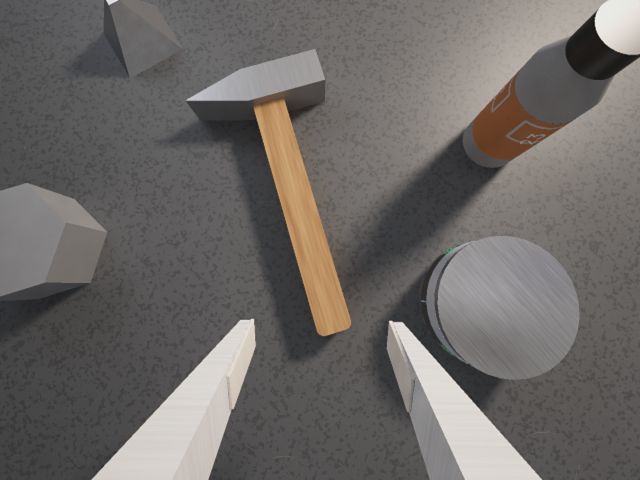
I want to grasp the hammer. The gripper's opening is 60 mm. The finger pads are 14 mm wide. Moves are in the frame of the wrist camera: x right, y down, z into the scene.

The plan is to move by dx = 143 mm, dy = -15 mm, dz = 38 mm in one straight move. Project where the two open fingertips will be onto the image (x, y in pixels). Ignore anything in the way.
[514, 285] and [618, 287]

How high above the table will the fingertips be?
43 mm

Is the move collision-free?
Yes

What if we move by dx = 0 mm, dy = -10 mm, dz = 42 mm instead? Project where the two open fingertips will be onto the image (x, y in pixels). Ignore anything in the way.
[270, 293] and [371, 294]

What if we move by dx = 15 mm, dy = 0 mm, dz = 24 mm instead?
[291, 318] and [404, 320]

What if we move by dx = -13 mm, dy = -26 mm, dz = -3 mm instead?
[223, 275] and [359, 276]

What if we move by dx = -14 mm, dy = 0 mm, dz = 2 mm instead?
[225, 331] and [356, 333]
